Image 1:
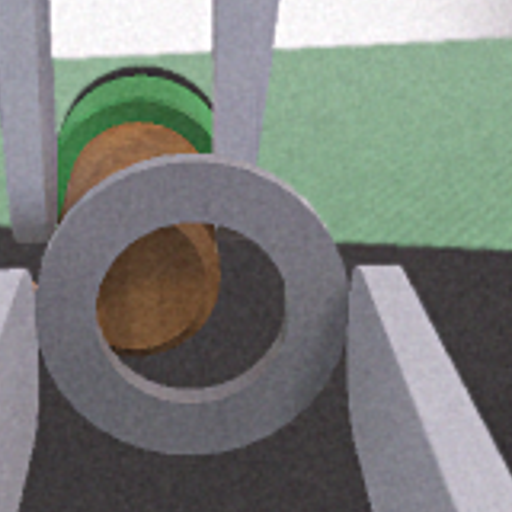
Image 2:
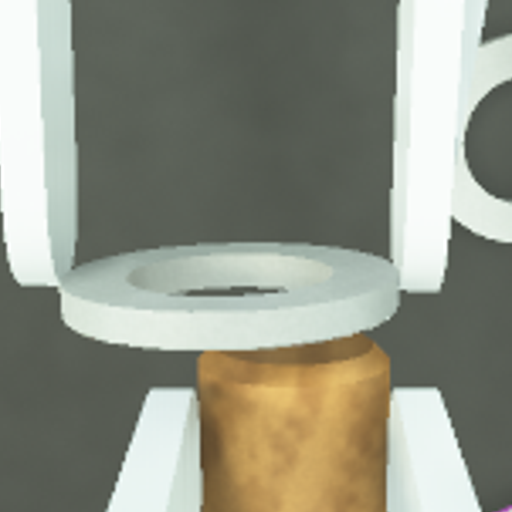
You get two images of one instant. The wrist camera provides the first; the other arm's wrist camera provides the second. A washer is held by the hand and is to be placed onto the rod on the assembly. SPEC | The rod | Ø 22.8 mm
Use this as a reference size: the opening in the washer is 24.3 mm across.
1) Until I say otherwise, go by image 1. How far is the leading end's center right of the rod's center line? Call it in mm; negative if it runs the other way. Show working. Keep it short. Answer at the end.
Leading end at (191, 302), rod at (133, 282)
Gap along the axis ≈ 3.9 mm
Pushed straight on, it lands at (190, 292)
Its miss has a component of 57.4 px right
Scale that way ≈ 7.69 px/mm
Offset = 57.4 / 7.69 = 7.5 mm
Final answer: 7.5

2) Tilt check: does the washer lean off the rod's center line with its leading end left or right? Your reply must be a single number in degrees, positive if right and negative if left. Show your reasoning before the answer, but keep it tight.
Leading end at (191, 302)
10 mm back along its center line: (194, 332)
If it were straight, that would be at (192, 332)
The difference has a component of 1.9 px right
At about 8.32 px/mm, that's 1.9 / 8.32 = 0.2 mm
Its tail end leans asin(0.2 / 10) = 1° that way, so its leading end points left
Final answer: -1

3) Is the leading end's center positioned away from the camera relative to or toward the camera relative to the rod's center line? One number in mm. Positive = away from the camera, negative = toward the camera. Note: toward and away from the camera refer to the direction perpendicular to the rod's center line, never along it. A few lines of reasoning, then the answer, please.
Image 1: leading end at (191, 302), rod at (133, 282)
Image 2: leading end at (230, 308), rod at (294, 343)
Let g be the gap along the axis, d the offset away from image 1's camera, and s the offset to the right in image 1
s ≈ 7.5 mm
In image 1 it looks 2.1 mm out along the axis: 0.34 g + 0.94 d - 0.06 s = 2.1
In image 2 it looks 4.1 mm out along the axis: 0.97 g + 0.26 d + 0.01 s = 4.1
Solving: g = 3.8 mm, d = 1.3 mm
Final answer: 1.3
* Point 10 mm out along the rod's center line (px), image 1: (131, 310)
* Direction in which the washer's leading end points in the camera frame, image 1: [-0.03, -0.38, 0.92]
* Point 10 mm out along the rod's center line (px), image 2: (294, 260)
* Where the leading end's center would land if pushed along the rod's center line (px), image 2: (231, 340)
